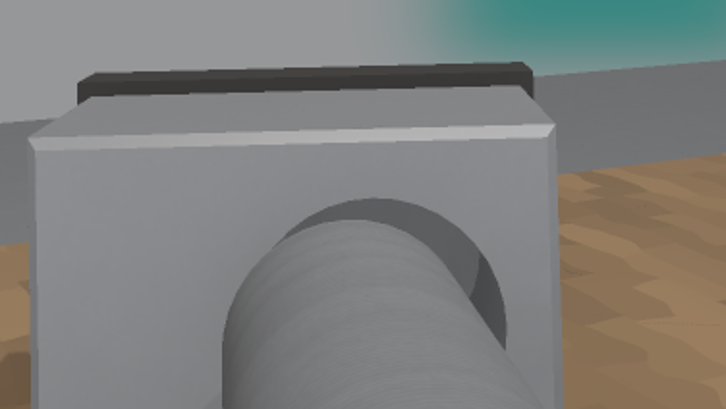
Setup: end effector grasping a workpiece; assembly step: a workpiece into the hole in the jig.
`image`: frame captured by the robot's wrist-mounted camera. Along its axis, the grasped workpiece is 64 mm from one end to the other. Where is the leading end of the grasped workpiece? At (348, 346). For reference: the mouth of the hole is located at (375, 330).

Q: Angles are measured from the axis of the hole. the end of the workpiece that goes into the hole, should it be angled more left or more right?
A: right
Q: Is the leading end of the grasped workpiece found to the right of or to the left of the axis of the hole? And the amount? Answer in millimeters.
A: Left, 3 mm
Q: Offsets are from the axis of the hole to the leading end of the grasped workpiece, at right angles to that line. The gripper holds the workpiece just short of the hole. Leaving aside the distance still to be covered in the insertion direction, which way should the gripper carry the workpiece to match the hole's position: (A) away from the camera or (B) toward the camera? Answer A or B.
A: A
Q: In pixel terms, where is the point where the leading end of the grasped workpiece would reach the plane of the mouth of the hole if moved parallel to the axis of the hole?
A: (349, 317)
